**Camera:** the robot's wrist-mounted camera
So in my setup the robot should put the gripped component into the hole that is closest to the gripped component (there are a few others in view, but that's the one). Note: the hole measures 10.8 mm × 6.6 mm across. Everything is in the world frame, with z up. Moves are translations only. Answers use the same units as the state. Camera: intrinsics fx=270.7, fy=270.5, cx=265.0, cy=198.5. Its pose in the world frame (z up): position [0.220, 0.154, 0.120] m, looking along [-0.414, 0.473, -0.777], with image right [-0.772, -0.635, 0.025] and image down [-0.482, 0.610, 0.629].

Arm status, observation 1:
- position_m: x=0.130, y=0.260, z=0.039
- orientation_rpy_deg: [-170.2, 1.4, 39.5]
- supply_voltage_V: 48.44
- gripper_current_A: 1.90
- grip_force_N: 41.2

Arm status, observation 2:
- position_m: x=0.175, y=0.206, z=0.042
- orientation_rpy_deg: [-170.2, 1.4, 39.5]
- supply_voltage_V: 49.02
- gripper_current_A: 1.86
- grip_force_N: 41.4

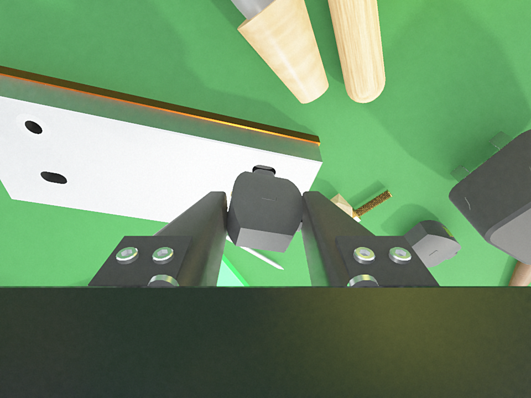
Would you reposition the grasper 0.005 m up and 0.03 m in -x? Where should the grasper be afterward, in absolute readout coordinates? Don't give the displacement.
x=0.145, y=0.206, z=0.047

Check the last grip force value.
41.4 N

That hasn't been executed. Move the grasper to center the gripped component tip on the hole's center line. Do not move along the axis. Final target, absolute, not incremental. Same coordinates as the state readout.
x=0.175, y=0.206, z=0.042
